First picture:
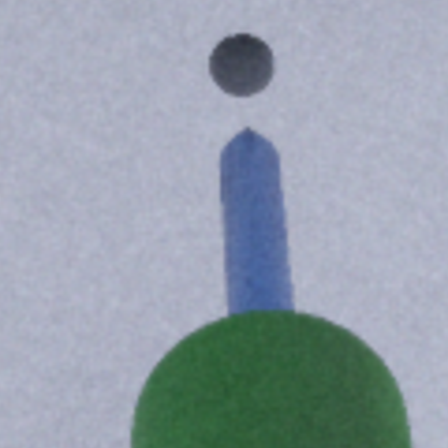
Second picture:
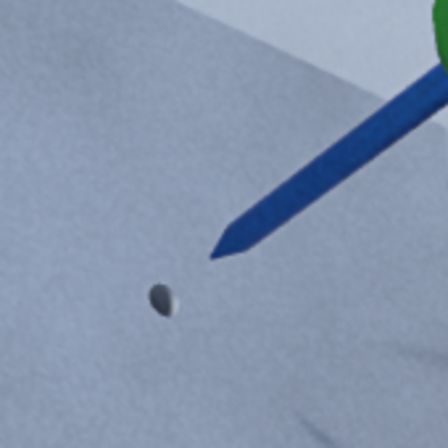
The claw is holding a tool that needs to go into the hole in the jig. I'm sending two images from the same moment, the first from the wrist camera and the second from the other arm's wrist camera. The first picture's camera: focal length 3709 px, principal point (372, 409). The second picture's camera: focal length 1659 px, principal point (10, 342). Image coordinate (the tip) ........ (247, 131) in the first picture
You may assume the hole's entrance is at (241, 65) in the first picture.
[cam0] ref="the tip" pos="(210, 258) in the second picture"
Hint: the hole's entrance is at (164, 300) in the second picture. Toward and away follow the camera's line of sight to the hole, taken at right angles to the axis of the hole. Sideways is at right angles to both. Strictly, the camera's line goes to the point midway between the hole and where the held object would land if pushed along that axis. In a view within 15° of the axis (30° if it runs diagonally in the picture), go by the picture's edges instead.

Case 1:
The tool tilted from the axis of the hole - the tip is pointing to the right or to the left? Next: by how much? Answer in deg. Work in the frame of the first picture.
Left, 2 deg
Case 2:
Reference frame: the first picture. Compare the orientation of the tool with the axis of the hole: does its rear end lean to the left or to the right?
Right
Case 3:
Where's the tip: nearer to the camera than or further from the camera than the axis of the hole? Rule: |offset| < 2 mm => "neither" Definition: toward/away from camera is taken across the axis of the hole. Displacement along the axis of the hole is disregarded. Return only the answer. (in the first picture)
neither
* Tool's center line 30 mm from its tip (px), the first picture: (265, 370)
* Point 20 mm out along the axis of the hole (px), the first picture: (240, 204)
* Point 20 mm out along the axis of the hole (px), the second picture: (294, 203)
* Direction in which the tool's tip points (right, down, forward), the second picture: [-0.47, 0.38, 0.80]
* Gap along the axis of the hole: 8.5 mm
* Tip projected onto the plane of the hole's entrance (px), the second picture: (159, 296)
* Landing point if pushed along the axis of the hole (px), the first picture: (247, 75)
